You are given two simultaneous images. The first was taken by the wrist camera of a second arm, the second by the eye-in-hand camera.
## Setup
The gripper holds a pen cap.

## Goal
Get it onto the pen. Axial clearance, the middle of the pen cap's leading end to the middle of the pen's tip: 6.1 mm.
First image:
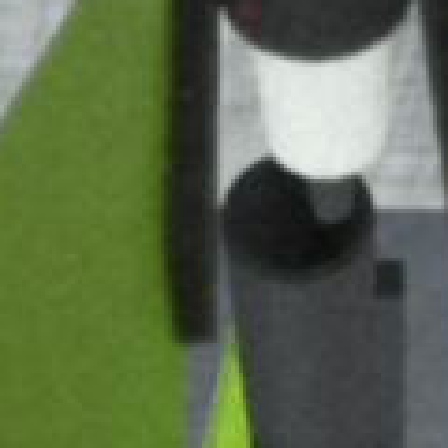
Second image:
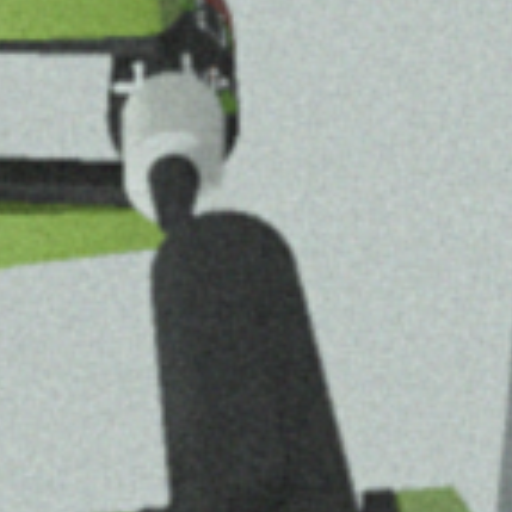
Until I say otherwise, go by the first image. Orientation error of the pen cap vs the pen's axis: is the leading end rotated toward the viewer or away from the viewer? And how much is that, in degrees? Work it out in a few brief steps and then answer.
Leading end at [297, 213]
30 mm back along its center line: [312, 390]
If it were straight, that would be at [314, 403]
The difference has a component of 13.7 px away from the viewer
At about 10.3 px/mm, that's 13.7 / 10.3 = 1.3 mm
Its tail end leans asin(1.3 / 30) = 2° that way, so its leading end points toward the viewer
So: toward, 2°

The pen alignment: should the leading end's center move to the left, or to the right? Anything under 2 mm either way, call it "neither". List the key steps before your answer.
Leading end at [297, 213], pen at [332, 206]
Gap along the axis ≈ 6.1 mm
Pushed straight on, it lands at [293, 167]
Its miss has a component of 36.1 px to the left
Scale that way ≈ 13.79 px/mm
Offset = 36.1 / 13.79 = 2.6 mm
So: right

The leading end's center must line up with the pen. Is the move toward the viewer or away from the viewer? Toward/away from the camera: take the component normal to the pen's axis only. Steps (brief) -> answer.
The first image: leading end at [297, 213], pen at [332, 206]
The second image: leading end at [224, 278], pen at [174, 221]
Let g be the gap along the axis, d the offset away from the first image's camera, and s the offset to the right in the first image
s ≈ -2.6 mm
In the first image it looks 0.3 mm out along the axis: 0.55 g - 0.83 d - 0.01 s = 0.3
In the second image it looks 3.9 mm across the axis (right is positive): 1.0 d - 0.09 s = 3.9
Solving: g = 6.0 mm, d = 3.7 mm
So: toward
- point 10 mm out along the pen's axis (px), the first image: [337, 279]
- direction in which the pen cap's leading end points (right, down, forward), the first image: [0.01, -0.61, -0.79]
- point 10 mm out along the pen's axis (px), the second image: [174, 269]
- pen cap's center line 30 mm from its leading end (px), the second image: [255, 458]
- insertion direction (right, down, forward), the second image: [-0.09, -0.54, 0.84]
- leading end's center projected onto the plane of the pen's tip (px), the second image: [222, 248]

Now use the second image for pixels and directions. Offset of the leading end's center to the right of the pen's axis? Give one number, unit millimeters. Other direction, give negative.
3.8
